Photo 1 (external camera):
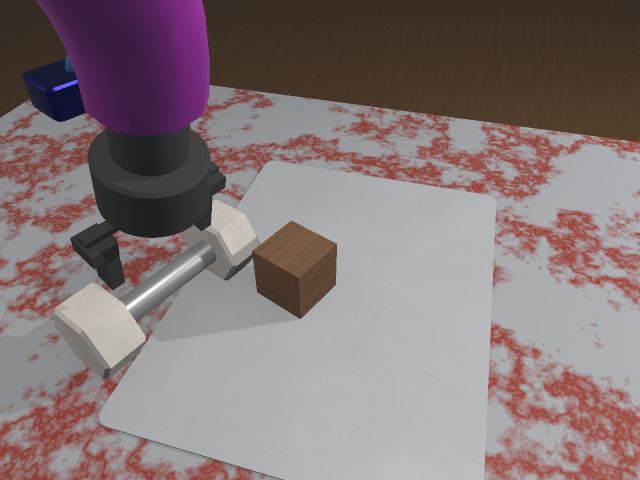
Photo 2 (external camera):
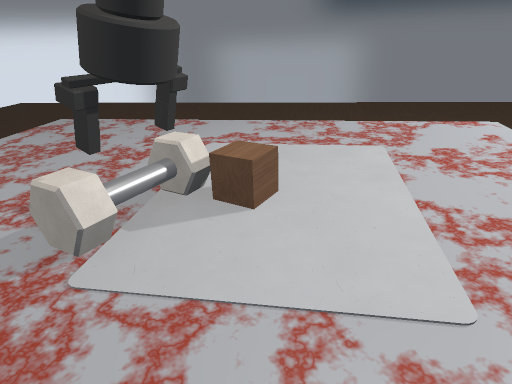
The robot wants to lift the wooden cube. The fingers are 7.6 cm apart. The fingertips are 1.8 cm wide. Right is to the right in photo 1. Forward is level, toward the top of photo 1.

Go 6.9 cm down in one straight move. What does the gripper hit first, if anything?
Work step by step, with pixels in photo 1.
Path of the gripper's tip: [158, 249] to [174, 305]
Height above the table: 8.3 cm to 1.4 cm
After 1.8 cm, a finger hits the dumbbell at [118, 305].
Answer: The dumbbell
